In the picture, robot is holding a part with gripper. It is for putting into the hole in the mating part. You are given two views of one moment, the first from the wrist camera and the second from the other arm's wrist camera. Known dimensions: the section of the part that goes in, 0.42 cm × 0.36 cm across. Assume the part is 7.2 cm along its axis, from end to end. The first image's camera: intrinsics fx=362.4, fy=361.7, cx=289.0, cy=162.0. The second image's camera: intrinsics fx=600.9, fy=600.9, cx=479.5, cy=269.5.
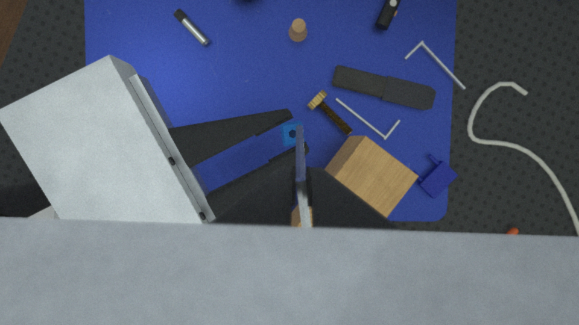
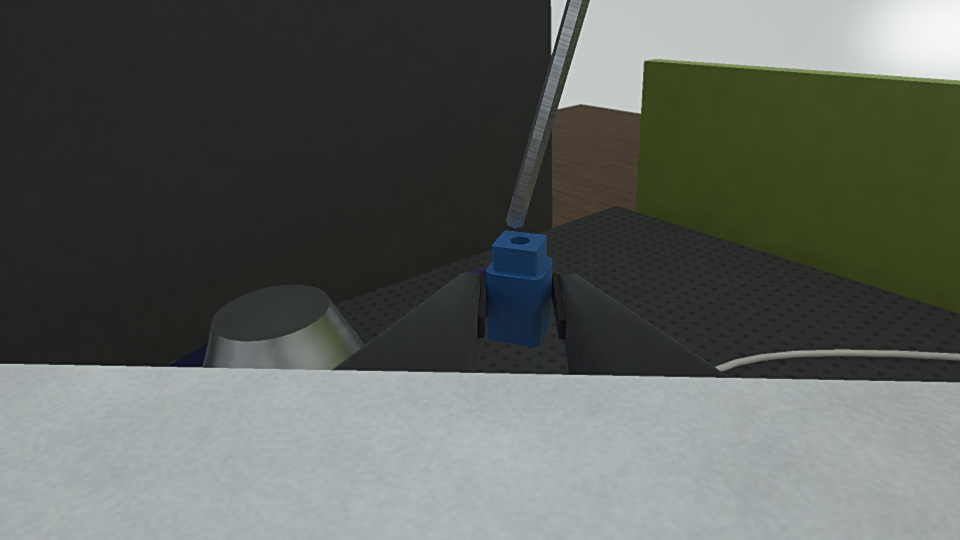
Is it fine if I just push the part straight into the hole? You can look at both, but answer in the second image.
Not yet. Tilt the part's back end 14° left and 9° farther from the camera, pivoting on its leading end. Move the part 1.4 mm right and 4.6 mm closer to the camera. Then slide it straight in.
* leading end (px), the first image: (299, 128)
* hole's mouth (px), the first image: (292, 133)
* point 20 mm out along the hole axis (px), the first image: (294, 134)
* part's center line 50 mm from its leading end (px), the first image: (300, 163)
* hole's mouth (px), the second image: (519, 240)
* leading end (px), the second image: (513, 224)
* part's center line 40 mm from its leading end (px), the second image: (563, 52)
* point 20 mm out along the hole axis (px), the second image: (520, 154)
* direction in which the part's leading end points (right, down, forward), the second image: [-0.21, 0.79, 0.58]
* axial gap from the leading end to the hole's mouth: 2.2 mm
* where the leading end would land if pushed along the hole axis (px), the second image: (513, 232)
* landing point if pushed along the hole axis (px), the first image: (299, 127)
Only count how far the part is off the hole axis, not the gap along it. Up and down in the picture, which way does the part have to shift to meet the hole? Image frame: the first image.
Down
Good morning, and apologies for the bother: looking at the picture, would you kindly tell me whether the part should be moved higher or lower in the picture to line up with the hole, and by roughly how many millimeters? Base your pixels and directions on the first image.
Lower, by 3.3 mm
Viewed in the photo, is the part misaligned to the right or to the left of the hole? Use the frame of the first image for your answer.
Right
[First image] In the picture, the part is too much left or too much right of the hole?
Too much right
